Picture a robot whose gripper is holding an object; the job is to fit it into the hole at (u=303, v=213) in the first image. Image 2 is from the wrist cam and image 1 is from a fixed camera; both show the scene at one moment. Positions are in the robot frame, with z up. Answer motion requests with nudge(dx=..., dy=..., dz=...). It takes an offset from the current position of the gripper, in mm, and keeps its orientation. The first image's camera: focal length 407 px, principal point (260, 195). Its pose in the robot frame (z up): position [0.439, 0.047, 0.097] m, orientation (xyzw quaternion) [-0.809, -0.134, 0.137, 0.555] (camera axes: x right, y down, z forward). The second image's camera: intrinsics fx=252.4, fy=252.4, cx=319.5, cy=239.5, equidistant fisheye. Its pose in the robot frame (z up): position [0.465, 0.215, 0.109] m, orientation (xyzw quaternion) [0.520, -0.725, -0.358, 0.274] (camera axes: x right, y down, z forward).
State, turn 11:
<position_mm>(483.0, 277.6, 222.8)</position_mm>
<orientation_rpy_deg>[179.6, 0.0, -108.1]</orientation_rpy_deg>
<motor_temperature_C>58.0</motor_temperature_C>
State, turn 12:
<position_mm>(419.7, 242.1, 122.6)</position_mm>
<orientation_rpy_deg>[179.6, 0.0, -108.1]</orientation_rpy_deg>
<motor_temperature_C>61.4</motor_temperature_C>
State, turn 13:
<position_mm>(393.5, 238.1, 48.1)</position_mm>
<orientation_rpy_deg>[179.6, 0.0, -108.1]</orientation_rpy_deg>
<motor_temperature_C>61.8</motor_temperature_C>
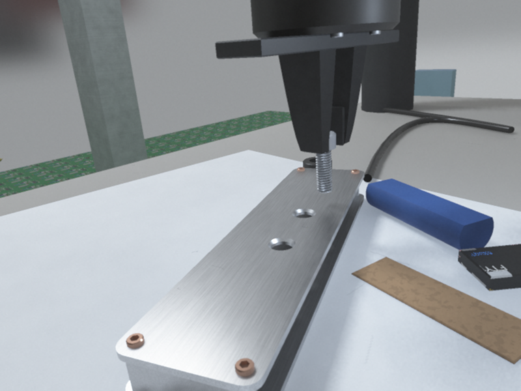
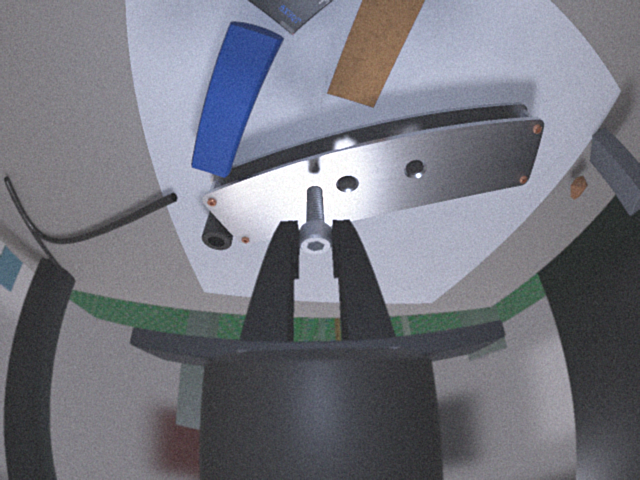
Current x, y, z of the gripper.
(393.5, 238.1, 48.1)
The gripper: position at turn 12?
(419.7, 242.1, 122.6)
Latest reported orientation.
[179.6, 0.0, -108.1]
